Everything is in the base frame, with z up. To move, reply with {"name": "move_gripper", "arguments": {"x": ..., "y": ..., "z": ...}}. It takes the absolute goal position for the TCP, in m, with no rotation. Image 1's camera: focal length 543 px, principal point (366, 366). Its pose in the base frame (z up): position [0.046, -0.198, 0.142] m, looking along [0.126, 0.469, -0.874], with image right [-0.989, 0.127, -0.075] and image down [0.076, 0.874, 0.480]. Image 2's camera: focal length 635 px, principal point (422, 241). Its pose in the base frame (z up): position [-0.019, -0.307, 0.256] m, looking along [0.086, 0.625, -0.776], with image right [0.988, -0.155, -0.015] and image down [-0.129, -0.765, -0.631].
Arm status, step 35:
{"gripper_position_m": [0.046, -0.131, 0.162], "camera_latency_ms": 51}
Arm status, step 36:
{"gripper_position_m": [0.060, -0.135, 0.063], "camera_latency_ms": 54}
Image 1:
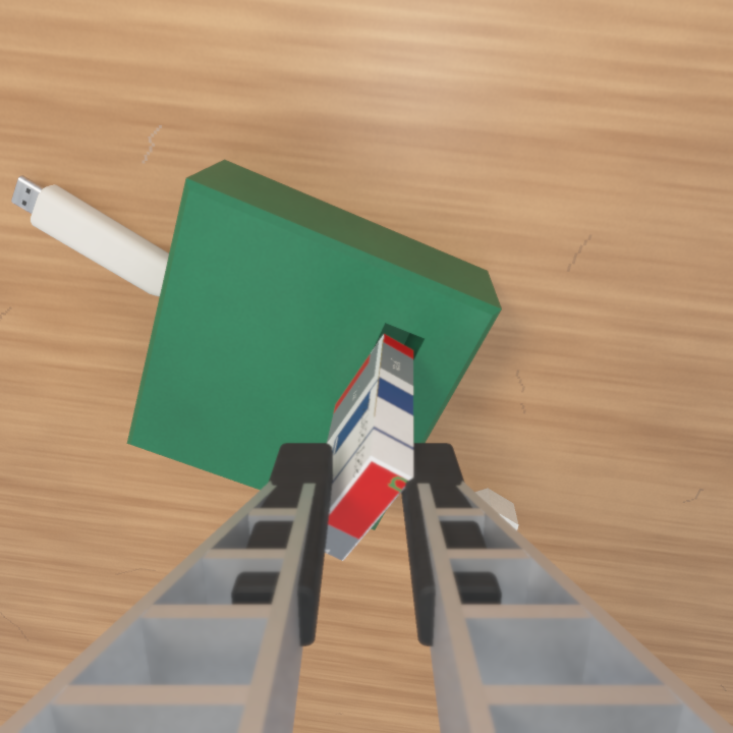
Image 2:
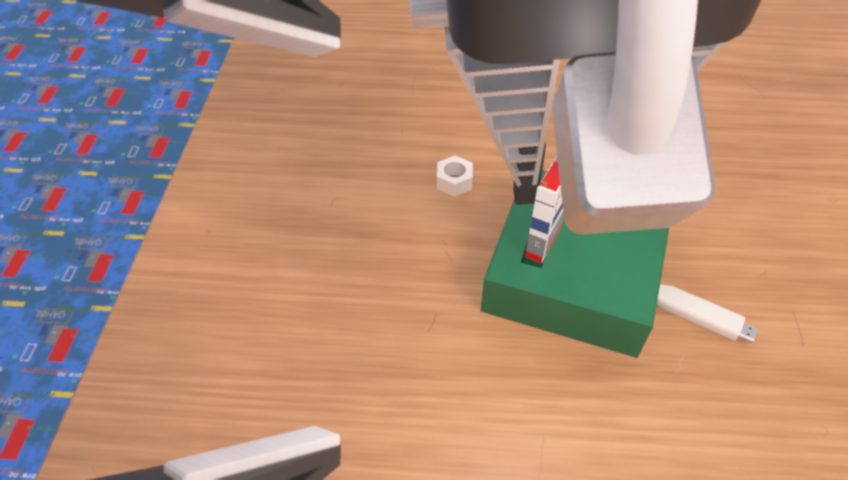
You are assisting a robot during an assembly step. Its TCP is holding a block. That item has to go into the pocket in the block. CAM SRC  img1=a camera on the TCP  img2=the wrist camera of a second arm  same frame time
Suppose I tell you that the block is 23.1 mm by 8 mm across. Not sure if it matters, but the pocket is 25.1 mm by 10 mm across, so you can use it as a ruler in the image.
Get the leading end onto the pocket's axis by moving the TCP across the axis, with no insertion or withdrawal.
{"name": "move_gripper", "arguments": {"x": 0.057, "y": -0.136, "z": 0.063}}

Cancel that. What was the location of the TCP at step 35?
[0.046, -0.131, 0.162]

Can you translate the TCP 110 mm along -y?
{"name": "move_gripper", "arguments": {"x": 0.060, "y": -0.245, "z": 0.063}}
